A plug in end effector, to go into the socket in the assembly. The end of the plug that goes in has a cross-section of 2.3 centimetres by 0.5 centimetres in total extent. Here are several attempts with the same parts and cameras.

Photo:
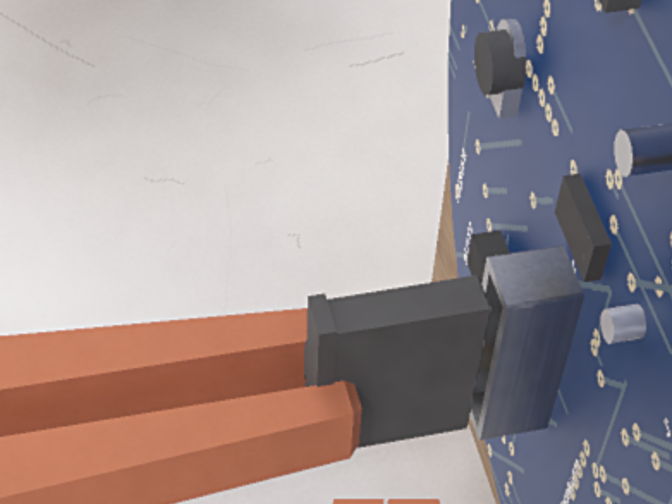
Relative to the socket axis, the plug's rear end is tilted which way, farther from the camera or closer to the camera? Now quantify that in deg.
0°
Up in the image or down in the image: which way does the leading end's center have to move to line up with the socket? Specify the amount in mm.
0.0 mm
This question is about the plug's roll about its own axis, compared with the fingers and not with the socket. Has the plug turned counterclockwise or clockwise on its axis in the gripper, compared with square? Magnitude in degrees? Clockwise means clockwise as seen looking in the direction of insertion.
0°
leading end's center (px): [473, 355]
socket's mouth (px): [483, 353]

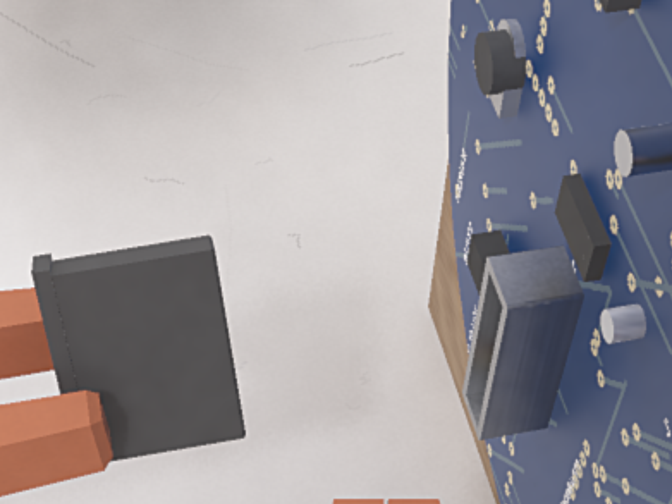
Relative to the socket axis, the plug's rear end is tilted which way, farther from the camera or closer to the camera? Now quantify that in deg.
farther, 4°
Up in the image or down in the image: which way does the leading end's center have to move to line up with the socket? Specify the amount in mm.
down, 6.5 mm
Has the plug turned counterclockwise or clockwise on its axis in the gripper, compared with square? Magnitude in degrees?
counterclockwise, 29°
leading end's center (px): [229, 338]
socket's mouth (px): [483, 353]

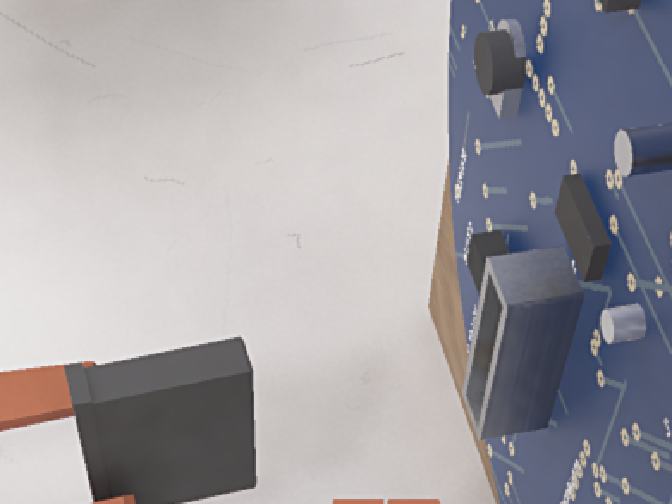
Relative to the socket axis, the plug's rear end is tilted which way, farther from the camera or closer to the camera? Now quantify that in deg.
closer, 2°
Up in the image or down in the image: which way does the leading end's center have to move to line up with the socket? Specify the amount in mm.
up, 2.5 mm
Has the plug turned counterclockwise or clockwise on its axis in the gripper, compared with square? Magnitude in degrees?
counterclockwise, 30°
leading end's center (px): [250, 415]
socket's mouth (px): [483, 353]

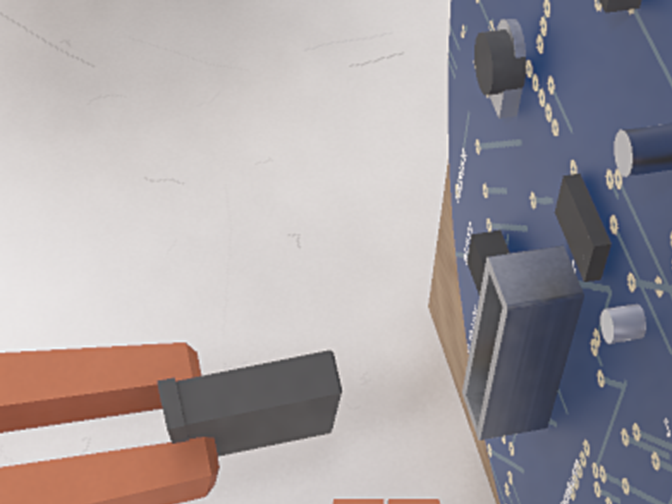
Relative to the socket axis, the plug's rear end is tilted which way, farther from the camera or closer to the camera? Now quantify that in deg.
farther, 4°
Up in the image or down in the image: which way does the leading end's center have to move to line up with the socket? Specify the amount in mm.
up, 1.7 mm
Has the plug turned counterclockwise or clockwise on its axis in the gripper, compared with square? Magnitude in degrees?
clockwise, 6°
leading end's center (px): [333, 393]
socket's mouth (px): [483, 353]

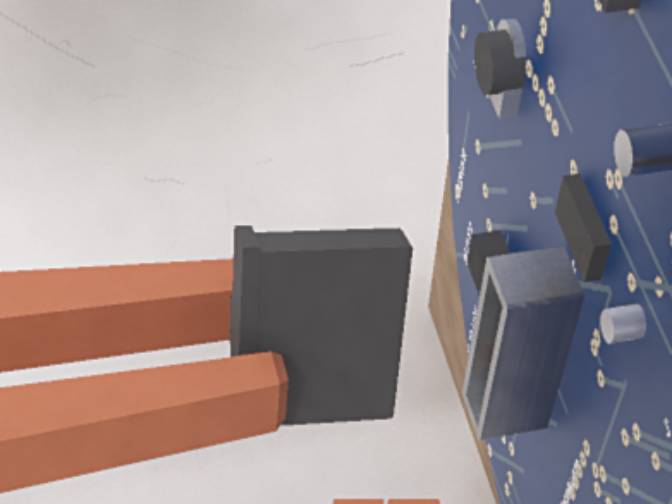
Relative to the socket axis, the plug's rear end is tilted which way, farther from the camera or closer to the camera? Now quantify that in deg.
closer, 4°
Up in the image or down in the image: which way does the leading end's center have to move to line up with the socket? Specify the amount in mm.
down, 4.9 mm
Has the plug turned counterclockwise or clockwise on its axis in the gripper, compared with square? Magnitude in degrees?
counterclockwise, 21°
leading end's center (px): [398, 325]
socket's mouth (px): [483, 353]

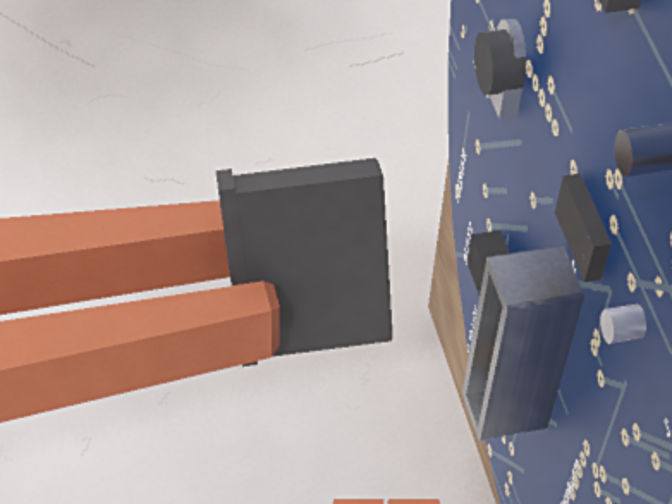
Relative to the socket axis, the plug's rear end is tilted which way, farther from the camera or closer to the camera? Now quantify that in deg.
farther, 6°
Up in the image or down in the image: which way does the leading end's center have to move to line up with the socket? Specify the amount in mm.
down, 14.0 mm
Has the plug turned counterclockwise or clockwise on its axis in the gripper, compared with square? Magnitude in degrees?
counterclockwise, 21°
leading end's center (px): [385, 251]
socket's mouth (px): [483, 353]
